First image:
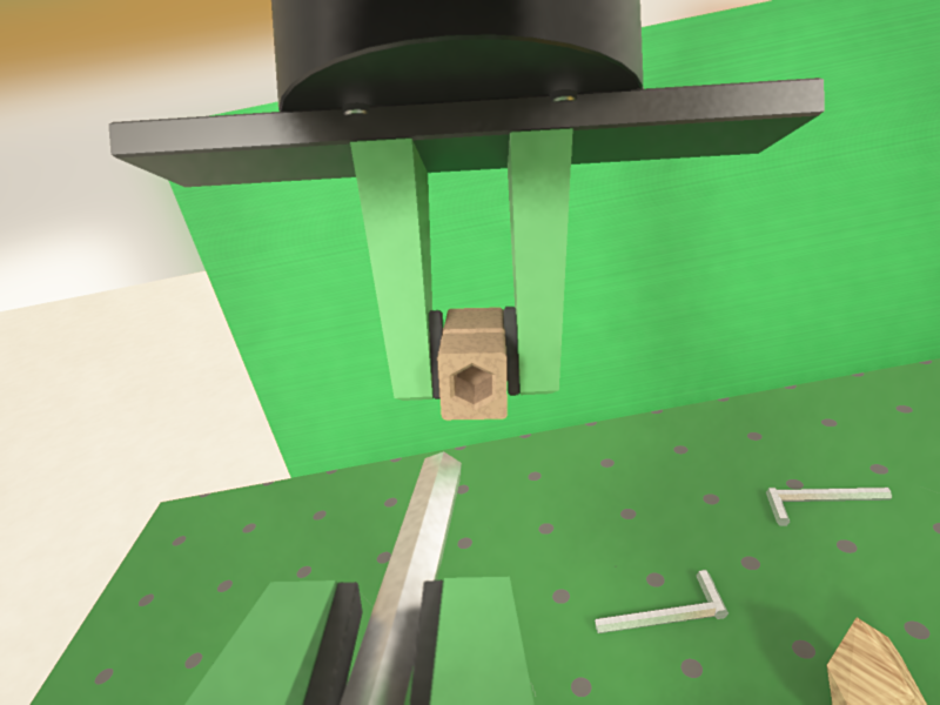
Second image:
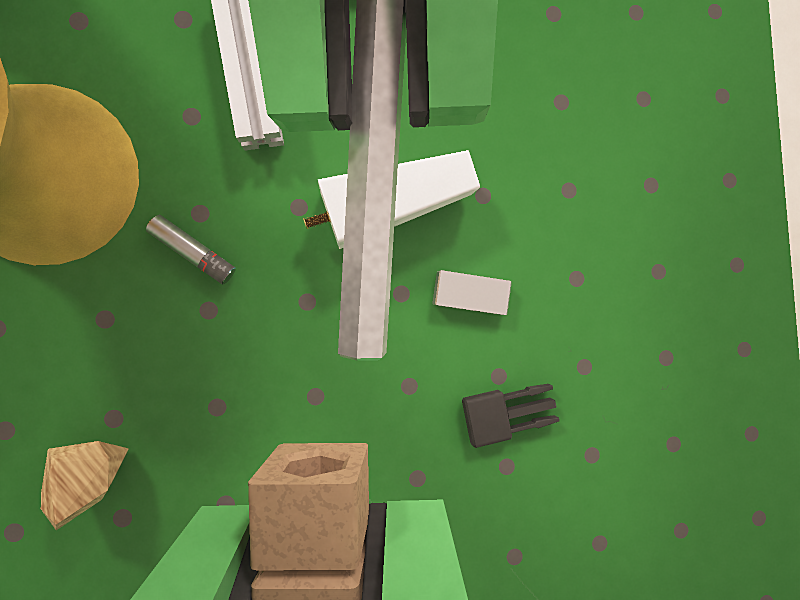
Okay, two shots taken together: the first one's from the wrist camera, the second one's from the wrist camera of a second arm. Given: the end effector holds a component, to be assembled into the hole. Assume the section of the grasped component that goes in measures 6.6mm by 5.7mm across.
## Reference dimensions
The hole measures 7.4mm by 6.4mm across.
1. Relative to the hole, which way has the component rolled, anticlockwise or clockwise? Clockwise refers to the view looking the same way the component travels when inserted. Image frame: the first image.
Clockwise
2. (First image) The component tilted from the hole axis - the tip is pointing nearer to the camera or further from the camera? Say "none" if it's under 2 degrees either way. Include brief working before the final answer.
If it were straight, the component would be seen about 35° from end-on
It's seen about 34° from end-on
Its back end leans 35 - 34 = 1° nearer to the camera, so its tip points further from the camera
Answer: none
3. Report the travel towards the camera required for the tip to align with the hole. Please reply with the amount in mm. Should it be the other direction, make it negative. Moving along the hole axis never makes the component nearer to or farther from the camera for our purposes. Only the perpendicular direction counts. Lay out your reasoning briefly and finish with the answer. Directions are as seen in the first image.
The first image: tip at (442, 468), hole at (473, 387)
The second image: tip at (362, 356), hole at (313, 461)
Let g be the gap along the axis, d the offset away from the first image's camera, and s the offset to the right in the first image
s ≈ -3.6 mm
In the first image it looks 13.0 mm out along the axis: 0.46 g + 0.89 d + 0.04 s = 13.0
In the second image it looks 12.5 mm out along the axis: 0.94 g + 0.32 d + 0.12 s = 12.5
Solving: g = 10.6 mm, d = 9.3 mm
Answer: +9.3
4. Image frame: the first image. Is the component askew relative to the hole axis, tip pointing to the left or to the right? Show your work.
Tip at (442, 468)
30 mm back along its center line: (399, 619)
If it were straight, that would be at (422, 628)
The difference has a component of 23.4 px to the left
At about 9.1 px/mm, that's 23.4 / 9.1 = 2.6 mm
Its back end leans asin(2.6 / 30) = 5° that way, so its tip points to the right
Answer: Right
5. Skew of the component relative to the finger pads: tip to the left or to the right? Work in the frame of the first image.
Right
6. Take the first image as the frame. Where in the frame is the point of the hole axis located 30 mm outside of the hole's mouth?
(466, 501)
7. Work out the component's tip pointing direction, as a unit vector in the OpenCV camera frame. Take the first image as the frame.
[0.10, -0.37, 0.92]
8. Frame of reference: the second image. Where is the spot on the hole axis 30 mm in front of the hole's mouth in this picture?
(307, 194)
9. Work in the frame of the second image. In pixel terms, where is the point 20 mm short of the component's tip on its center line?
(371, 200)
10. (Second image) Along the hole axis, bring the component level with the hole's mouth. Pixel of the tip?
(364, 436)
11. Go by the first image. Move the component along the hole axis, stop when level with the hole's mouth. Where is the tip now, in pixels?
(447, 432)
